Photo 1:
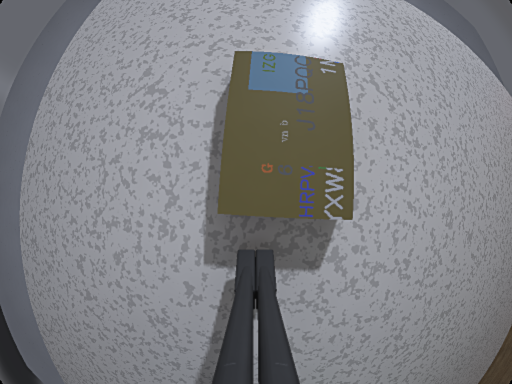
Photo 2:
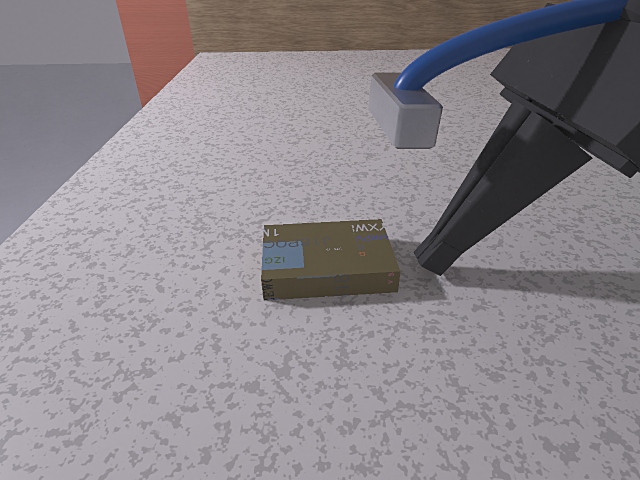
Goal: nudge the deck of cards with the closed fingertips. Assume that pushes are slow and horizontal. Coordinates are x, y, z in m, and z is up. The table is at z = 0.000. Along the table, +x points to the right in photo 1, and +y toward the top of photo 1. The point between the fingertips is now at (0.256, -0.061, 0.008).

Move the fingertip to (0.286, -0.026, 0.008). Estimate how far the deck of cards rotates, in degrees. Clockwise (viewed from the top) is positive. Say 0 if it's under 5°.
-14

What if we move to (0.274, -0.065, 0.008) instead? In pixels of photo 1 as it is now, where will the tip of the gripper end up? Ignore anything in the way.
(288, 268)

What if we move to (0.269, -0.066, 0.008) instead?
(280, 269)
